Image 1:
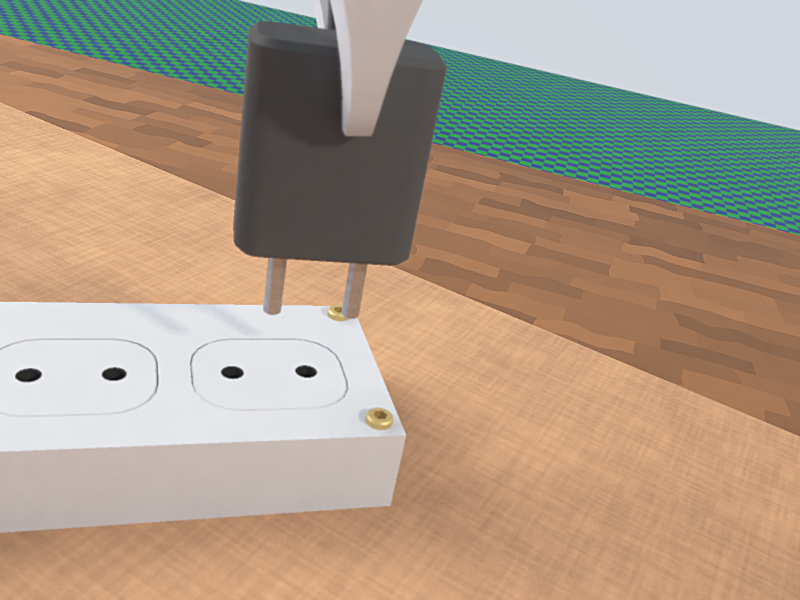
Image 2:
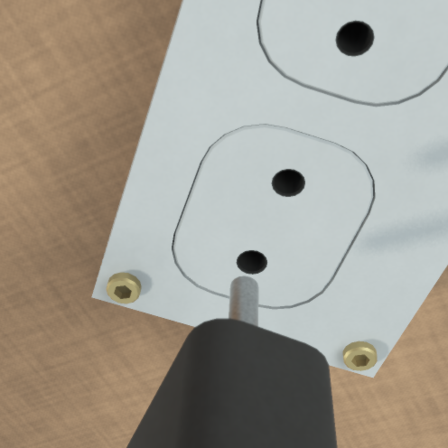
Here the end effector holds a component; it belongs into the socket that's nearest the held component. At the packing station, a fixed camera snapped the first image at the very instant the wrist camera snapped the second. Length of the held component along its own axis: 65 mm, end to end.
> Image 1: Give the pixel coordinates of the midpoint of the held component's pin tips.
(311, 313)

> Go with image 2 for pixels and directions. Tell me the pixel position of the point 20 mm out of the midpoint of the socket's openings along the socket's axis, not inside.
(270, 298)

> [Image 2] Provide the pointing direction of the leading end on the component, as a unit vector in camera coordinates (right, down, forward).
[0.09, -0.54, 0.84]

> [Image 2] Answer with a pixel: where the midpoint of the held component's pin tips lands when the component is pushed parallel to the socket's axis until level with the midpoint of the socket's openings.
(226, 245)

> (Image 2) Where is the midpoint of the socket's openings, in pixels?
(269, 224)

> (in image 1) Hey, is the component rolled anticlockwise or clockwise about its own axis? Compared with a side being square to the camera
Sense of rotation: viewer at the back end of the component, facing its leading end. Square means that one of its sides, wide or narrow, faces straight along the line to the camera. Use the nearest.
Anticlockwise

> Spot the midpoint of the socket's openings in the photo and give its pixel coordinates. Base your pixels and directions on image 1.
(269, 371)

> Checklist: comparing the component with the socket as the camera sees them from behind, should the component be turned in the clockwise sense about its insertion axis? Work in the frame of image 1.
No

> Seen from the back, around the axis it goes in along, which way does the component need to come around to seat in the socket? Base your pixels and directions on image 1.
Counterclockwise

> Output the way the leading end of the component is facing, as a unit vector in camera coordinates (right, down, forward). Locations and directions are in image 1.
[-0.17, 0.87, 0.47]

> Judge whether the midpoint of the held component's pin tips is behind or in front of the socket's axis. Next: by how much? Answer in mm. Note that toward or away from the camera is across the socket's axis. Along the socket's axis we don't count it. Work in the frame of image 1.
4 mm in front

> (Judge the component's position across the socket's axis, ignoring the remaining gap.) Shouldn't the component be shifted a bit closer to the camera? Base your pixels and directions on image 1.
No

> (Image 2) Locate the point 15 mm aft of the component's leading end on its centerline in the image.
(216, 398)

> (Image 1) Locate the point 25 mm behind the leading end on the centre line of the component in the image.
(324, 219)

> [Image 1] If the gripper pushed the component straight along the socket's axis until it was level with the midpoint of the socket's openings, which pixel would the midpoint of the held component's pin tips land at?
(301, 384)

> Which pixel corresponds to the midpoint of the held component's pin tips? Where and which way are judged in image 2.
(221, 325)
